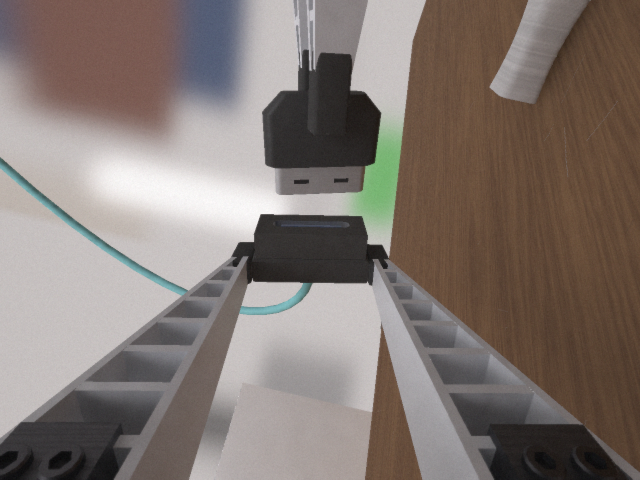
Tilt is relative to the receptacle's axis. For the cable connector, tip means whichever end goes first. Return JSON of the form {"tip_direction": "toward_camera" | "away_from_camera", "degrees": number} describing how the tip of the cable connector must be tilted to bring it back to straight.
{"tip_direction": "toward_camera", "degrees": 6}
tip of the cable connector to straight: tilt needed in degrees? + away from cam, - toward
-6°
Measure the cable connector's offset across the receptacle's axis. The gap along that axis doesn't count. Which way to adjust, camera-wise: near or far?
Far.
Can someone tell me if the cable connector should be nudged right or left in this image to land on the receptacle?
It should be nudged left.
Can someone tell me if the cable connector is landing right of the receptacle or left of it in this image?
It's landing right of it.
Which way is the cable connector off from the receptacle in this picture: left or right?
right
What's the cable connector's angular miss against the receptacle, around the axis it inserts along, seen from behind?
8 degrees counterclockwise
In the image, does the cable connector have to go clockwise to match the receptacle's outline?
Yes.
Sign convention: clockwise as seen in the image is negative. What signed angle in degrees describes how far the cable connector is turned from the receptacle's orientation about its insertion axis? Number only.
8
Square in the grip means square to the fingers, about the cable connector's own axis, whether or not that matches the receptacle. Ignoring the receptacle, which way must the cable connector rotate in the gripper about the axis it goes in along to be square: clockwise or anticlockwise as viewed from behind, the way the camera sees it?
anticlockwise
